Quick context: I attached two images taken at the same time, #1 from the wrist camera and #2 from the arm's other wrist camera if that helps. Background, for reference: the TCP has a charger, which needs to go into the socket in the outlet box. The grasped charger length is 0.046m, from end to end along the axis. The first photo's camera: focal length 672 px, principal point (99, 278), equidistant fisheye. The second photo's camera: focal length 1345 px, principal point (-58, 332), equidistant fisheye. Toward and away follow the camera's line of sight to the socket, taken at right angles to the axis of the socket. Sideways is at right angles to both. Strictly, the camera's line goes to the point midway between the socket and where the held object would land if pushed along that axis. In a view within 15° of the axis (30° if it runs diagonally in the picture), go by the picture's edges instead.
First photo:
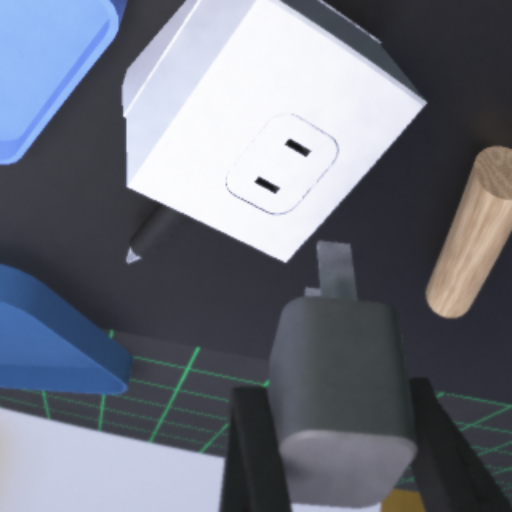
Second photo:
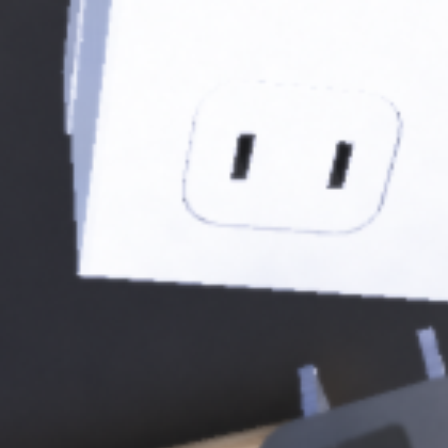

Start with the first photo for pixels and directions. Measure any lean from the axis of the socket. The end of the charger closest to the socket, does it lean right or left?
It leans right.
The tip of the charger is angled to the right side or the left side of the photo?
It is angled to the right side.
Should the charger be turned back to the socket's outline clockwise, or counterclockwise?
clockwise
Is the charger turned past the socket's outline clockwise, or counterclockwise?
counterclockwise
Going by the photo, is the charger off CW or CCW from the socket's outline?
It's off 29.1° CCW.
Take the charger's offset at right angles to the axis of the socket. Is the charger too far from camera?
No
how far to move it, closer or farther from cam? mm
farther, 1.4 mm
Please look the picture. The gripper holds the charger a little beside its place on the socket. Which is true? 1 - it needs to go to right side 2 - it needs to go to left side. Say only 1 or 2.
2
